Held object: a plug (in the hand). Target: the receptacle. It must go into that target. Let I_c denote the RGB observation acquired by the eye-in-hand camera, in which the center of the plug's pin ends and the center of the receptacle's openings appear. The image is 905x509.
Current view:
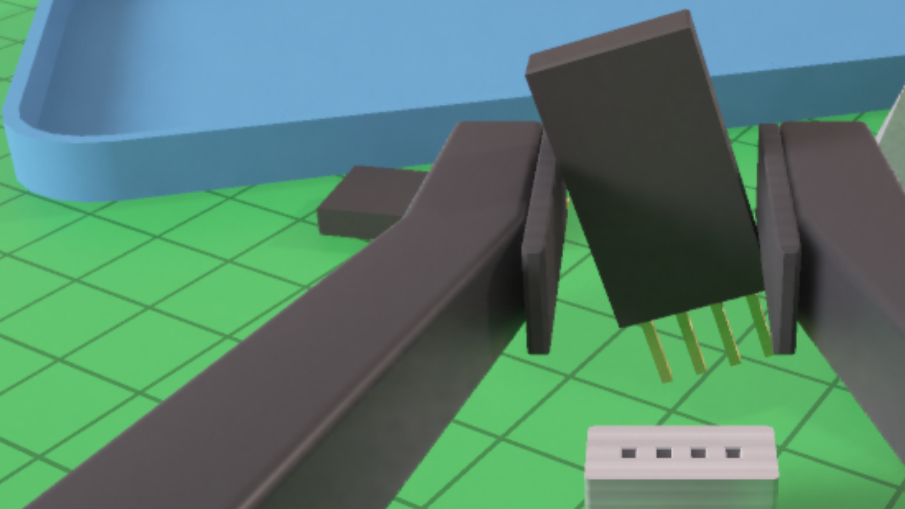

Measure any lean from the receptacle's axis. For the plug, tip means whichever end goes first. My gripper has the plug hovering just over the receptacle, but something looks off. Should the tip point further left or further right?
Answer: Further left.
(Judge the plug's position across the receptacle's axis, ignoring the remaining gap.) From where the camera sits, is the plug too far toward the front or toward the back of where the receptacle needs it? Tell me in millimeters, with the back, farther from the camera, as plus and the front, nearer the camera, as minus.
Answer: +1.6 mm
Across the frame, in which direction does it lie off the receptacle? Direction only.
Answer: right
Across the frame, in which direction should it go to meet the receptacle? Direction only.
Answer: left
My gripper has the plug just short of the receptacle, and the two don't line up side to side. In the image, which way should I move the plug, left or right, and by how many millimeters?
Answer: Left, 3.6 mm
